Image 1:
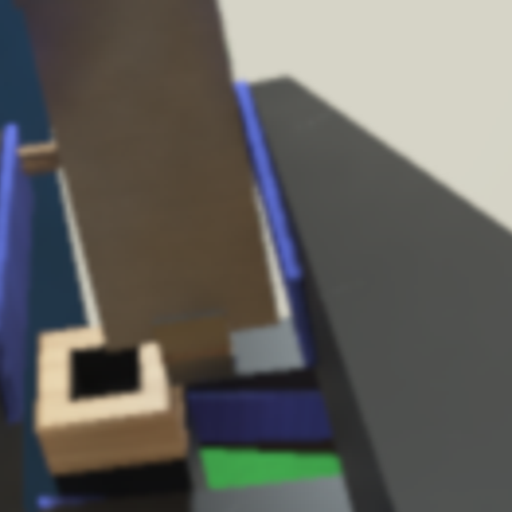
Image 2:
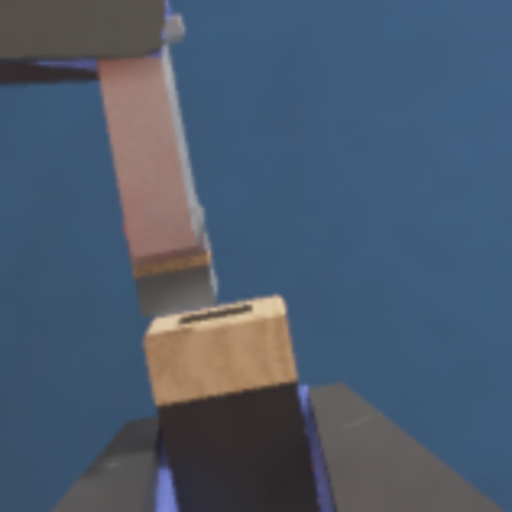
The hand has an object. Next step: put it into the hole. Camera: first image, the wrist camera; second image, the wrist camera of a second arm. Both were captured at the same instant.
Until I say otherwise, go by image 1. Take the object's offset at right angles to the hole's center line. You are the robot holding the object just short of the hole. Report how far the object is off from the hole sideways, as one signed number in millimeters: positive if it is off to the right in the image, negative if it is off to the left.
+9.1 mm

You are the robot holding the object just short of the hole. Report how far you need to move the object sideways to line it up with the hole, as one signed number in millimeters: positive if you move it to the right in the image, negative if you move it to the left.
-9.1 mm

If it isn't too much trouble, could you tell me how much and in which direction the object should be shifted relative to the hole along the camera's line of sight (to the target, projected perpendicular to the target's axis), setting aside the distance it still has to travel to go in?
3.7 mm away from the camera

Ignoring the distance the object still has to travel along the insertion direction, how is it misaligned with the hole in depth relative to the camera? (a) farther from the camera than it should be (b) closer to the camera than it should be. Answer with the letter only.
b

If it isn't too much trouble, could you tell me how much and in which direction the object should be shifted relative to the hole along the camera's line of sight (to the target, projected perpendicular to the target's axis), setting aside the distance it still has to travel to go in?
3.7 mm away from the camera
